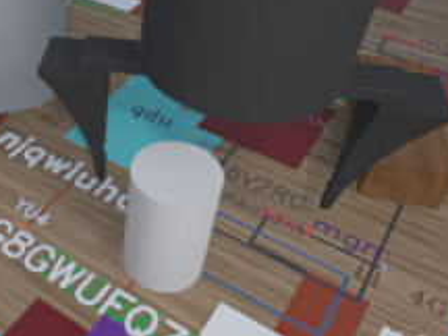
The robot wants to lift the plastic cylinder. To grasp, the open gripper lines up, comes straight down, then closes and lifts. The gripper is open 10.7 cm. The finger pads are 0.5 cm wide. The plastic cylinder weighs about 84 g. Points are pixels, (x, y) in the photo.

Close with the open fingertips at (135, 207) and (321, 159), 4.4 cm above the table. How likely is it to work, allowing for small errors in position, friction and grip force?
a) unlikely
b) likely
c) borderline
a
